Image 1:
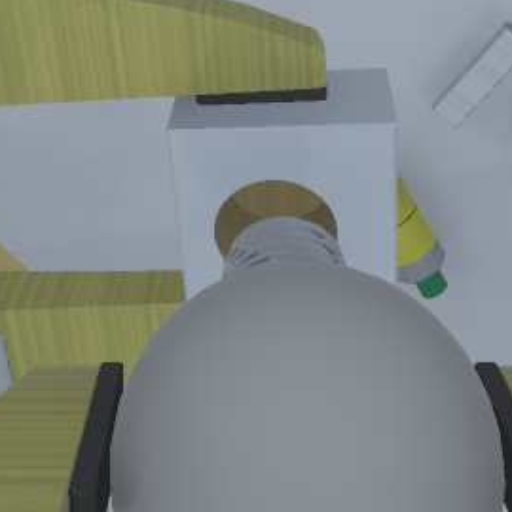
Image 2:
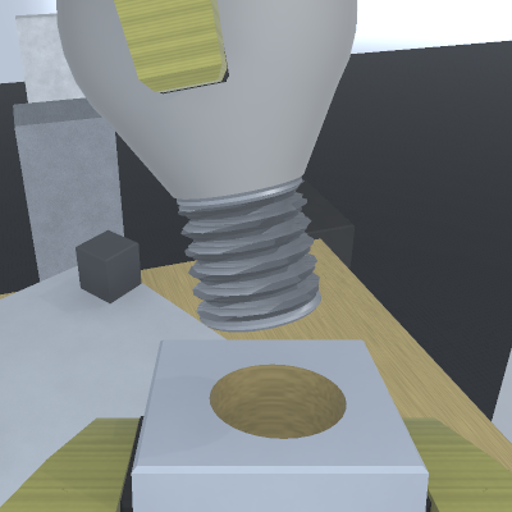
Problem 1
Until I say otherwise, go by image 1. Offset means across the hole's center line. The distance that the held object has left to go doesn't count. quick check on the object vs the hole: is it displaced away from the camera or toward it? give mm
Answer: toward the camera, 2.5 mm
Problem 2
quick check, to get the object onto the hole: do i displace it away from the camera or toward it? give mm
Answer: away from the camera, 2.5 mm
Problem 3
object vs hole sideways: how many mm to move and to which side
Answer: 1.3 mm, left
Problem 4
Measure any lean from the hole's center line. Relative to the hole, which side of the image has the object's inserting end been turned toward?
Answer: Left
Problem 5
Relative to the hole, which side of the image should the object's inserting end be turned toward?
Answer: Right
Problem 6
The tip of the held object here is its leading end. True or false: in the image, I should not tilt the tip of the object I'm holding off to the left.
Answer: True
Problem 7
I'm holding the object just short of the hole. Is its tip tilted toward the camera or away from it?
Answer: Away from the camera.
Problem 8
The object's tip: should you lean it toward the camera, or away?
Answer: toward
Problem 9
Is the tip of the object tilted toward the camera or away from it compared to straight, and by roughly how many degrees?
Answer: Away from the camera, 10.8°
